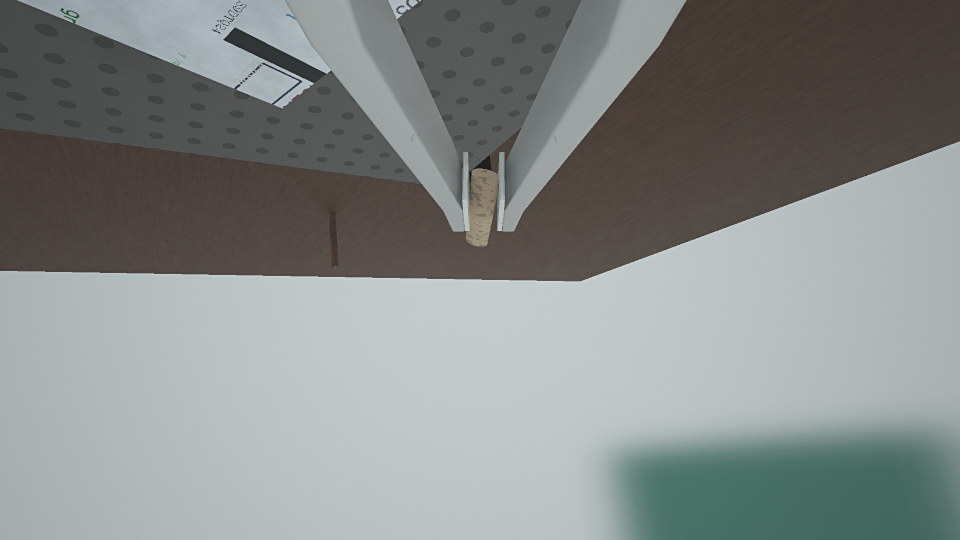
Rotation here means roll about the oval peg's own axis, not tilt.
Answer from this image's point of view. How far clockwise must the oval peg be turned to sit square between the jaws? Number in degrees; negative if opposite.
-14.7
